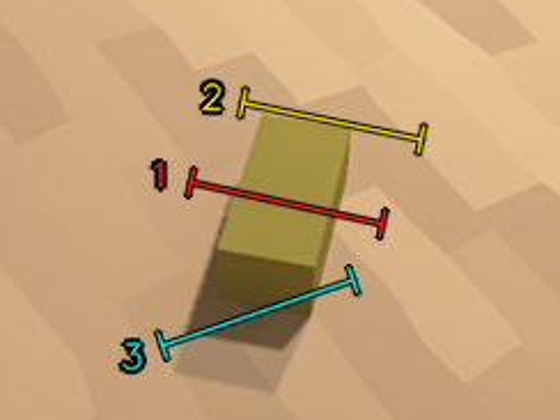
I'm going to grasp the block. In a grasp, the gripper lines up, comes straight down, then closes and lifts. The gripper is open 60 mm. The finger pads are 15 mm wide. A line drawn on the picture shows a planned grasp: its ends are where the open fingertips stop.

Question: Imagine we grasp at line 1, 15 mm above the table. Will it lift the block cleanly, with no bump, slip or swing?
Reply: Yes
